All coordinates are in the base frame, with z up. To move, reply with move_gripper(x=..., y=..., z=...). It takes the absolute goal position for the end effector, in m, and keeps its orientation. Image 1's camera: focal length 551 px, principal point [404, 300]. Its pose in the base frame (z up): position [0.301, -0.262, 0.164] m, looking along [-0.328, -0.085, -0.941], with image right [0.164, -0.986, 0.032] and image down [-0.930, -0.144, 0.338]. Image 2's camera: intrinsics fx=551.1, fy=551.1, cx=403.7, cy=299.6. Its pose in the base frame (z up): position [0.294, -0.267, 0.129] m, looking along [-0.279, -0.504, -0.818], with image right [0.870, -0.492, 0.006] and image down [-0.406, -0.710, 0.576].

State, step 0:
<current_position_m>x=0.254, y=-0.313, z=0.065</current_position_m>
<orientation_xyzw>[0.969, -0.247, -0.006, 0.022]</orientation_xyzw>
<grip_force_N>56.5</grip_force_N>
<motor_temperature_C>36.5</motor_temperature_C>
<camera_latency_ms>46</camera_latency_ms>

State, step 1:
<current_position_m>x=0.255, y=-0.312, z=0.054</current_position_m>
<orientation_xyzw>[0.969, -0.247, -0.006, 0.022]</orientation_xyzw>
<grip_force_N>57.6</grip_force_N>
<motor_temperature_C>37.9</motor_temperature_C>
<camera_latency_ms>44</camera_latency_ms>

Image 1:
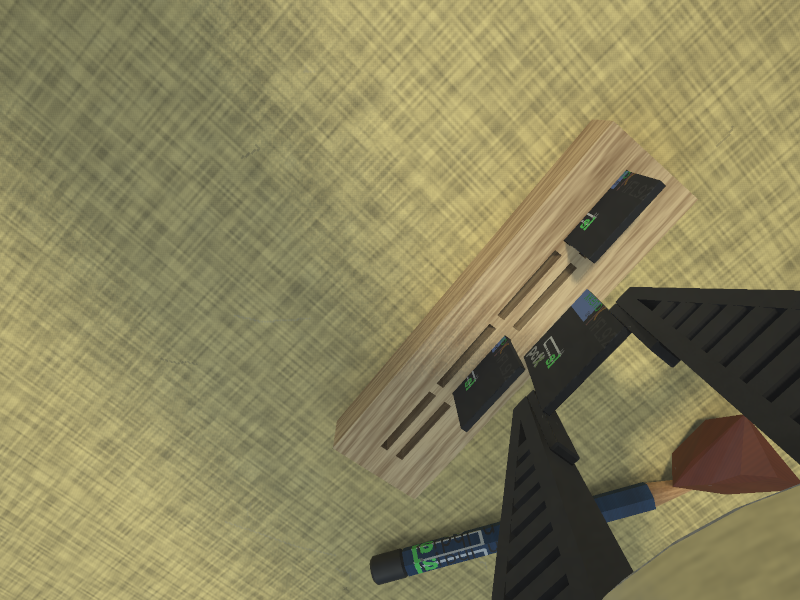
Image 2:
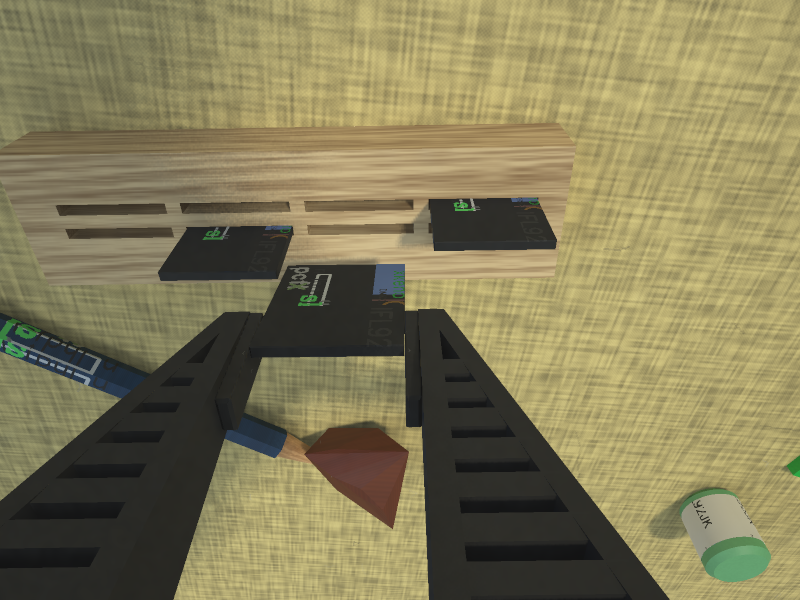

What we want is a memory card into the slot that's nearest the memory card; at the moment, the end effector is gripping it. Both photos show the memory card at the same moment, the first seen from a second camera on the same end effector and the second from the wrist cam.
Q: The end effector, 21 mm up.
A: move_gripper(x=0.255, y=-0.312, z=0.075)
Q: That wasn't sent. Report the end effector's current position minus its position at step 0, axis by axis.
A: x=0.001, y=0.001, z=-0.011
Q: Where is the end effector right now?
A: x=0.255, y=-0.312, z=0.054
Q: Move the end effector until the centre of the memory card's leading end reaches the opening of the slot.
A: move_gripper(x=0.257, y=-0.313, z=0.037)
